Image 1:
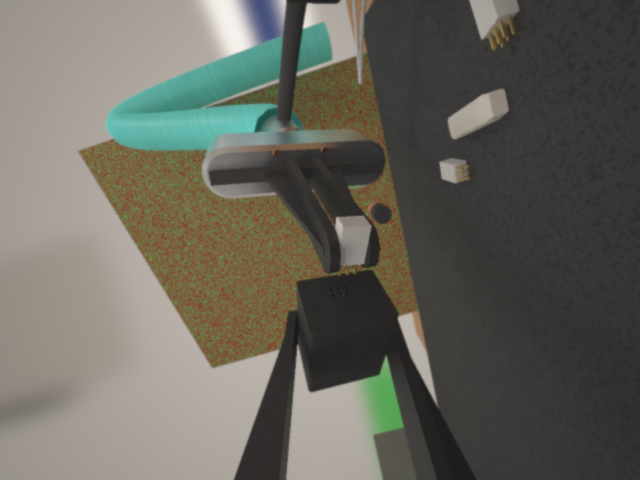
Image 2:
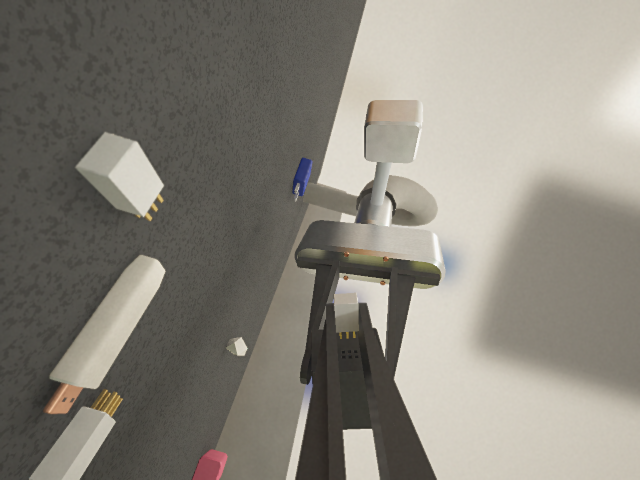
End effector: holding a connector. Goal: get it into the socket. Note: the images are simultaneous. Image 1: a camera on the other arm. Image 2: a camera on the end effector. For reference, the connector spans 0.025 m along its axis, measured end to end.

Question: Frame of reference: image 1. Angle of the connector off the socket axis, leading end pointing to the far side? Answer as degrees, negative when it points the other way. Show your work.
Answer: If it were straight, the connector would be seen about 47° from end-on
It's seen about 51° from end-on
Its back end leans 51 - 47 = 4° to the far side, so its leading end points to the near side
=> -4
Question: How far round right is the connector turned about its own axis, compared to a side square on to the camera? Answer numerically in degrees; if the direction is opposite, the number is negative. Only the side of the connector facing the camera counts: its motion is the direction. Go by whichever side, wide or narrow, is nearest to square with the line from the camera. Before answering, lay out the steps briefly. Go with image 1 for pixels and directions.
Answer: Across its leading end, its midline runs from (337, 272) to (354, 270)
Square to the camera, that would run from (336, 269) to (355, 273)
So it's rolled about 24° right
=> 24
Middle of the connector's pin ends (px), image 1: (345, 271)
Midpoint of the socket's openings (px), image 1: (339, 290)
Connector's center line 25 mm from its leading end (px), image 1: (353, 221)
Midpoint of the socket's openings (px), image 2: (349, 354)
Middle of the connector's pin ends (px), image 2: (347, 335)
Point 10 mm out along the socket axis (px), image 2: (349, 340)
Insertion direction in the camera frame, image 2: [0.03, 0.90, 0.43]
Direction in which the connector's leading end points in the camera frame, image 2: [0.08, 0.88, 0.48]
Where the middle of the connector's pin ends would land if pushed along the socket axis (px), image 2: (347, 352)
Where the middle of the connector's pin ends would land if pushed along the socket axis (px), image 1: (343, 291)
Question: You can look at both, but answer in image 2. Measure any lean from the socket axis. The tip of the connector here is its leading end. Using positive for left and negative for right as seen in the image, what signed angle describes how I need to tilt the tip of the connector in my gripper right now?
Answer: 2°
